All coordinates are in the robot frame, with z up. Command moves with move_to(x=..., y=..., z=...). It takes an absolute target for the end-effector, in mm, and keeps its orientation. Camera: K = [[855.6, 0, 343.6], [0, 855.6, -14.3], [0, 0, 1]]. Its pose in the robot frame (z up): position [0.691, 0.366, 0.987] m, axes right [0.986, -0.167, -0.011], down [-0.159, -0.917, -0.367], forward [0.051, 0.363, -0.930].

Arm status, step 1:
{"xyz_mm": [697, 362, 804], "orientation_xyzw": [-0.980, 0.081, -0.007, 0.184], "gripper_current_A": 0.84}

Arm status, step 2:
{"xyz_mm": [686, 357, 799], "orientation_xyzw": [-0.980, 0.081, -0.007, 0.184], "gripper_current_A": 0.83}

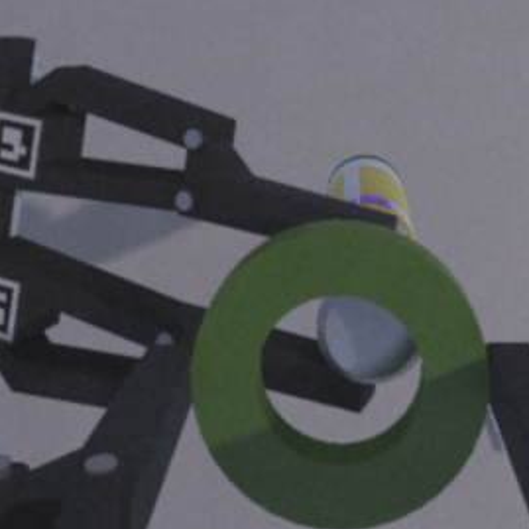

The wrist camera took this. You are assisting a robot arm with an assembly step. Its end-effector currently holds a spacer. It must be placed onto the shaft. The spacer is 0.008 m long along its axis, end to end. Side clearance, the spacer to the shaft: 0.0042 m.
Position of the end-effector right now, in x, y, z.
[686, 357, 799]
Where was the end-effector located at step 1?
[697, 362, 804]
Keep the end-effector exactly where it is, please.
move_to(x=686, y=357, z=799)
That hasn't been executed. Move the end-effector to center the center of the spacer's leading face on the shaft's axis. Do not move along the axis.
move_to(x=693, y=358, z=800)
